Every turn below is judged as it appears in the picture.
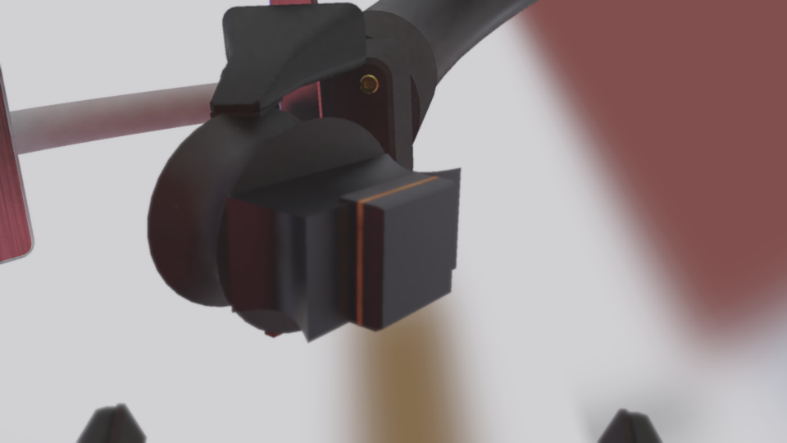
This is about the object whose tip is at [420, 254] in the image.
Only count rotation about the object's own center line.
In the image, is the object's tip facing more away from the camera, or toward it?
toward

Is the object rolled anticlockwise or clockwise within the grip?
clockwise
